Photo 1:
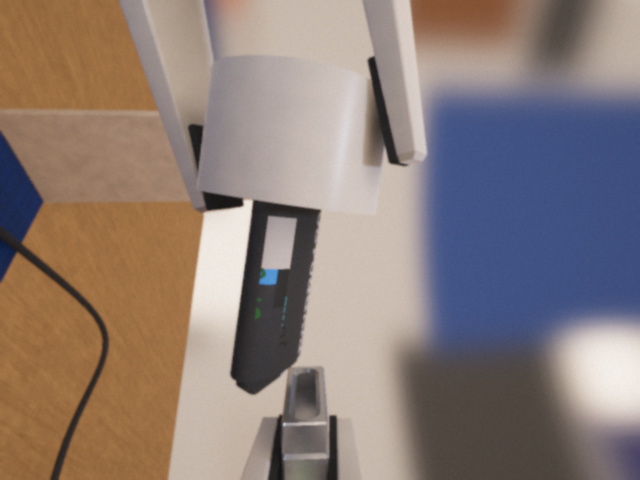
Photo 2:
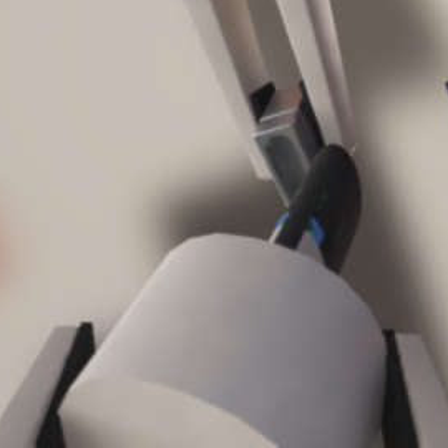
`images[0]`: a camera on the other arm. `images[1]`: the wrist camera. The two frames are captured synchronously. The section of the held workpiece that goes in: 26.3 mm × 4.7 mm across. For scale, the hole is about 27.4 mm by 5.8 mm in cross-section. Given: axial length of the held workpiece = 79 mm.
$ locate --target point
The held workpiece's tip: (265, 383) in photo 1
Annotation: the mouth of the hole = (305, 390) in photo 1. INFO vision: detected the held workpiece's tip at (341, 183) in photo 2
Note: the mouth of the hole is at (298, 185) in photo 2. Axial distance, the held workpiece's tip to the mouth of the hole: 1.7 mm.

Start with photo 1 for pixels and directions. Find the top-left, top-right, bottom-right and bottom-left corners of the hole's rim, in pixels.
(296, 370), (315, 369), (316, 416), (292, 417)

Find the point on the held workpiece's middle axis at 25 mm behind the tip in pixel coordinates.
(277, 295)

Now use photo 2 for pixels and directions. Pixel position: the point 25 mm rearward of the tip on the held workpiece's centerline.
(309, 253)

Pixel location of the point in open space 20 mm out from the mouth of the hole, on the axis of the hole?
(282, 236)

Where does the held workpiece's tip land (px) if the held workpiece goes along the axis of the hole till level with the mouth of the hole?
(342, 180)

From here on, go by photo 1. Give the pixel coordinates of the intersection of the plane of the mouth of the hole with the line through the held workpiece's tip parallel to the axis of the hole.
(265, 388)

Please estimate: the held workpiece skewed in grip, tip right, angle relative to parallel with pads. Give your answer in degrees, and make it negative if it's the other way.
-20

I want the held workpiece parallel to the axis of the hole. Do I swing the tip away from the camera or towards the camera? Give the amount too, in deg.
1° towards

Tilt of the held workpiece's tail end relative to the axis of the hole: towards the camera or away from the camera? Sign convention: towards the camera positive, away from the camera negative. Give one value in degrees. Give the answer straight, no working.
1

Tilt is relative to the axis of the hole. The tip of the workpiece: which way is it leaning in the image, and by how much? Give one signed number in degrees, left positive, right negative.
9°

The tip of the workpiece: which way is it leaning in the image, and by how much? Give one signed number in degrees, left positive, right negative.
9°

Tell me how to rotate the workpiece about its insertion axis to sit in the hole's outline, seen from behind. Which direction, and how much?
Counterclockwise, 25 degrees

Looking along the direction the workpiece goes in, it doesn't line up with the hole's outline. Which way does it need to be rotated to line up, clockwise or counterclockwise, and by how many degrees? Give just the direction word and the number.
counterclockwise 25

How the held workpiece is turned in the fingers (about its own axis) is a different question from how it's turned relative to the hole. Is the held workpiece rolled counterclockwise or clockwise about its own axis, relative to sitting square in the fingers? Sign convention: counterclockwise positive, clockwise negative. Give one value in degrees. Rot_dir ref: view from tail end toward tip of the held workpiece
1

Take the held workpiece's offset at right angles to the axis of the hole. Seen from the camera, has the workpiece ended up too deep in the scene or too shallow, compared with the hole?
Too deep

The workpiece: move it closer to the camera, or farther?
Closer
